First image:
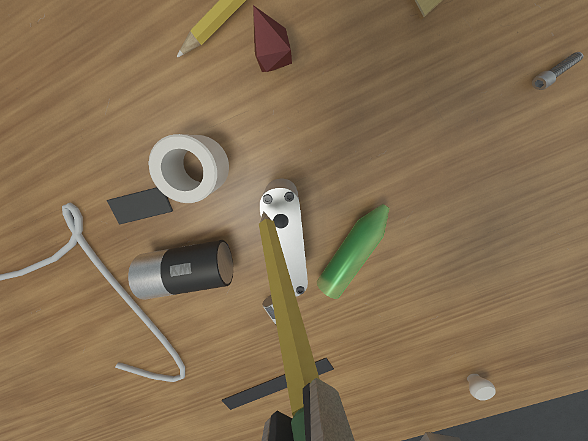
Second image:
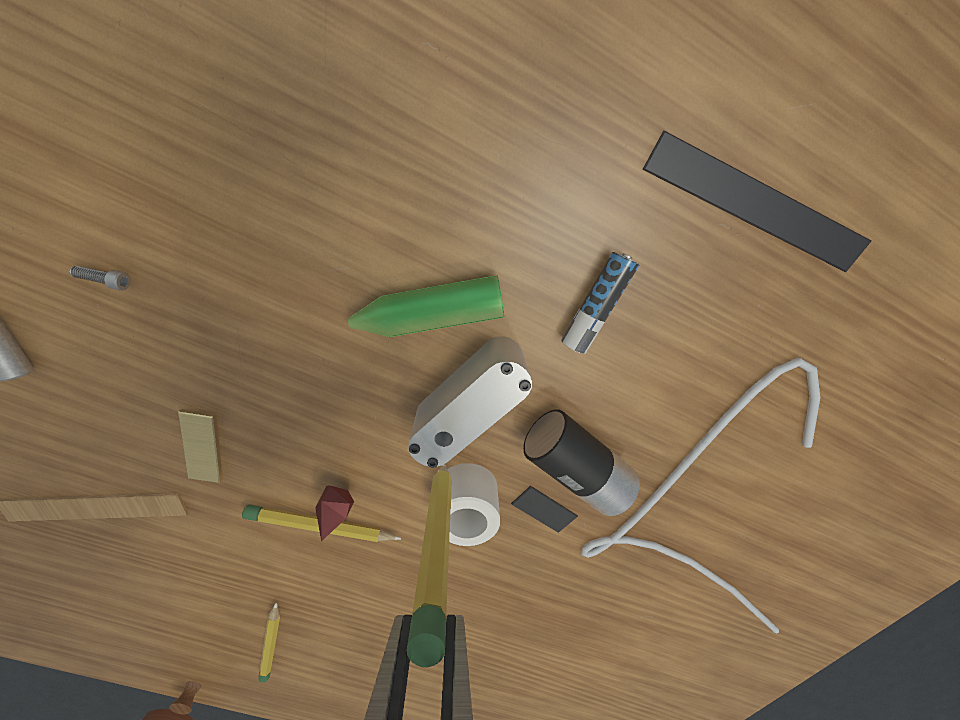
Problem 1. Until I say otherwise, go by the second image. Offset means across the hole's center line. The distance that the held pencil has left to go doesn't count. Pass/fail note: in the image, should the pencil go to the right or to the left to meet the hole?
To the left

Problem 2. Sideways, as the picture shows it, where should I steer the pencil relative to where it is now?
Further left

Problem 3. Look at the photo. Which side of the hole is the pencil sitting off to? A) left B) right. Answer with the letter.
B

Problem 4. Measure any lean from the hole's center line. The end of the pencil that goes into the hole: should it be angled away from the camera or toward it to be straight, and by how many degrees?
Toward the camera, 16°

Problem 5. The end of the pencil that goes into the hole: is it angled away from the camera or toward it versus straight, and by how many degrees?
Away from the camera, 16°

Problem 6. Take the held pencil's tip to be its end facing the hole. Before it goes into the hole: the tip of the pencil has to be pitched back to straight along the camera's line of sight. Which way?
Toward the lens

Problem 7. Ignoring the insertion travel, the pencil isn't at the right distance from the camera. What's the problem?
It's too far from the camera.

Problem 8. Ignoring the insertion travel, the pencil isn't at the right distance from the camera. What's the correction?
Bring it closer to the camera.
